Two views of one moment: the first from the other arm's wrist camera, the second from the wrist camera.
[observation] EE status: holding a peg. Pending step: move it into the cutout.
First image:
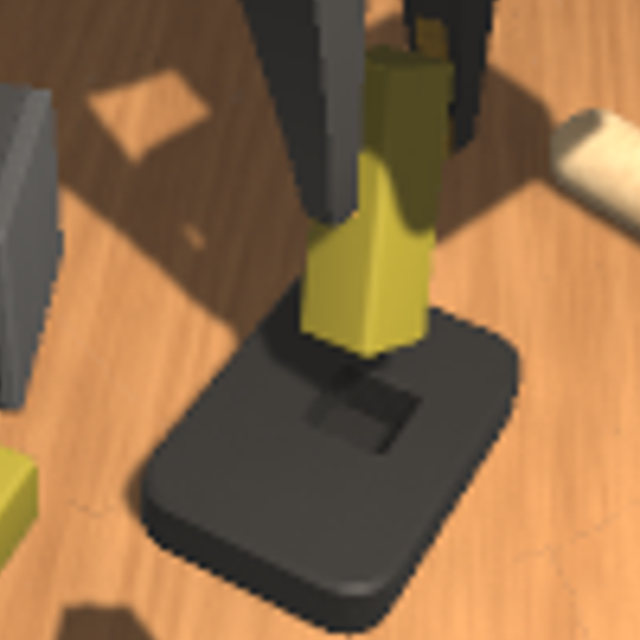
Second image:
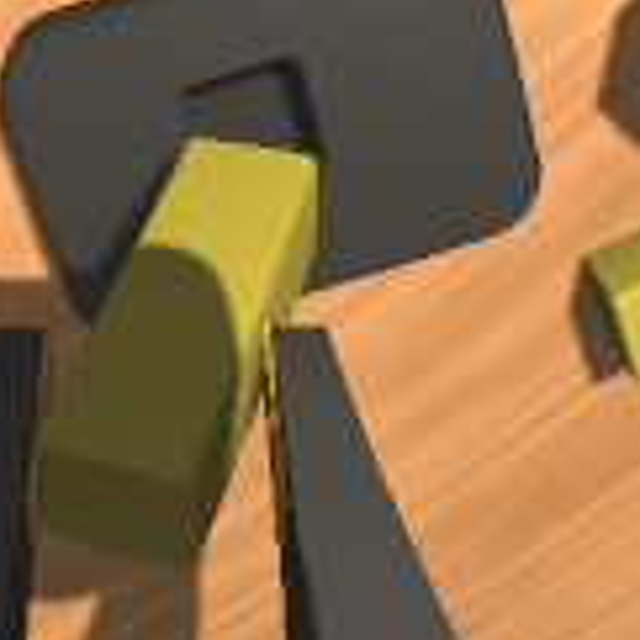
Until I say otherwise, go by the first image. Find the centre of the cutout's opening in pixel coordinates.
(361, 407)

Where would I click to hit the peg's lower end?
(361, 336)

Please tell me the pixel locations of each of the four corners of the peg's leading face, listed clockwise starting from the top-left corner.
(300, 331), (357, 316), (422, 340), (365, 357)

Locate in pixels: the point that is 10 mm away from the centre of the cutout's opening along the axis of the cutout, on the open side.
(366, 368)

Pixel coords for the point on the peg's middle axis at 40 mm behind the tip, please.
(384, 107)

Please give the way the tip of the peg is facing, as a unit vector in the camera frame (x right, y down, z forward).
[-0.09, 0.96, 0.25]

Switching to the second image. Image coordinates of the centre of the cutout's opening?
(254, 130)

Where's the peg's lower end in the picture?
(253, 195)

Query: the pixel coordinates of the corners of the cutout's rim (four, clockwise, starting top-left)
(176, 92), (297, 55), (329, 168), (212, 203)

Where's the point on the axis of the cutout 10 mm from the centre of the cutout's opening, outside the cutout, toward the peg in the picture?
(260, 157)

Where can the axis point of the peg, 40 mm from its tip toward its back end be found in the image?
(144, 444)

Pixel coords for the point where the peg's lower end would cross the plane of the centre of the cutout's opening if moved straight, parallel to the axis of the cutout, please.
(244, 153)

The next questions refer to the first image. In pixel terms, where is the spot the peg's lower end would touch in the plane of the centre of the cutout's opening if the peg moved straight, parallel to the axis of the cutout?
(353, 393)

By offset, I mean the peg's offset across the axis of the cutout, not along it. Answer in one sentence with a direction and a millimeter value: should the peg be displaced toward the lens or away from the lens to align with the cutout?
It should be displaced 2.9 mm toward the lens.

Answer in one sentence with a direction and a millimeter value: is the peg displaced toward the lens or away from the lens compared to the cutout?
It is displaced 2.9 mm away from the lens.

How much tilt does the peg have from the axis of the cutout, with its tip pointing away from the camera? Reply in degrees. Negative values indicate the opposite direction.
-26

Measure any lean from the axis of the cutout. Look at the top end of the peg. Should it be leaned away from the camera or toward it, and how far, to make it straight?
Toward the camera, 26 degrees

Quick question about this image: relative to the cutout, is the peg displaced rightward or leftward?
It's displaced leftward.

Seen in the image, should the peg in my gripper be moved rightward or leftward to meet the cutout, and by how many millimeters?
Rightward, 1.6 mm

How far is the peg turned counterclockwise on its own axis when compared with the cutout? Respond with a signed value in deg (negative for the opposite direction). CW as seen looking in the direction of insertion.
-17

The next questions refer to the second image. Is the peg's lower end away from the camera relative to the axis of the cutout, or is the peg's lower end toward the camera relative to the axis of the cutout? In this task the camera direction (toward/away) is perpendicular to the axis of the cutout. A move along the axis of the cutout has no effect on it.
away

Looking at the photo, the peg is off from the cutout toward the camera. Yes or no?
No
